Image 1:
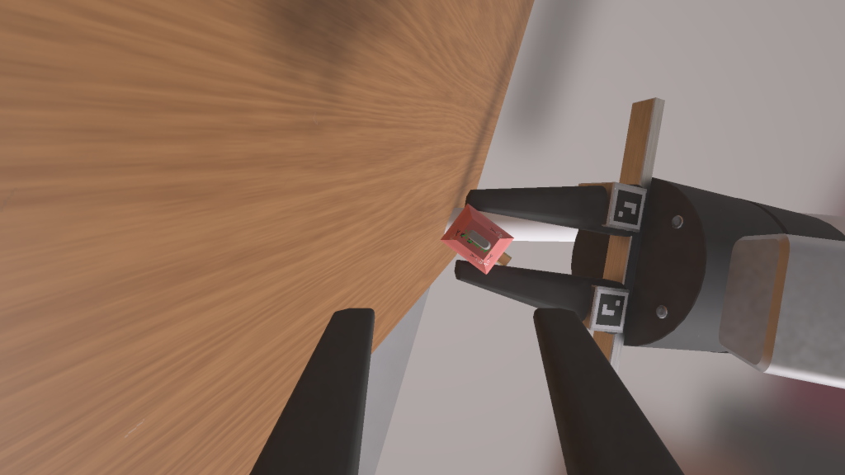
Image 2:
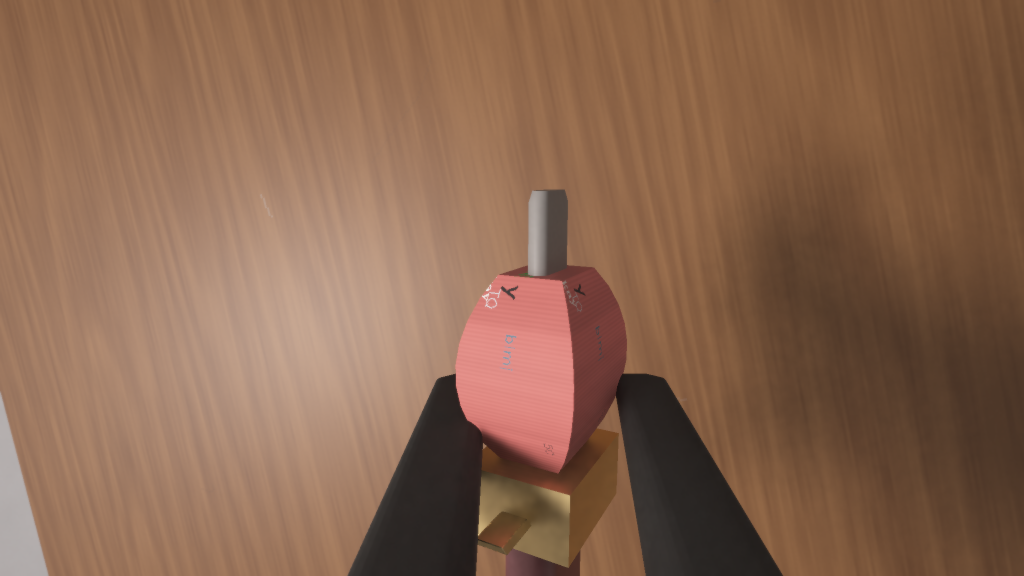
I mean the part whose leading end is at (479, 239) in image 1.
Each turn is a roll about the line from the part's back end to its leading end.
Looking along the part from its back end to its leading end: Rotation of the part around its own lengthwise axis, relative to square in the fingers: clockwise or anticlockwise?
Anticlockwise
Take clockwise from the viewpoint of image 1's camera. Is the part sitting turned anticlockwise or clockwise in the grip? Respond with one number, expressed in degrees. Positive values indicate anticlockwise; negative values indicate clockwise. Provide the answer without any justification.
-28
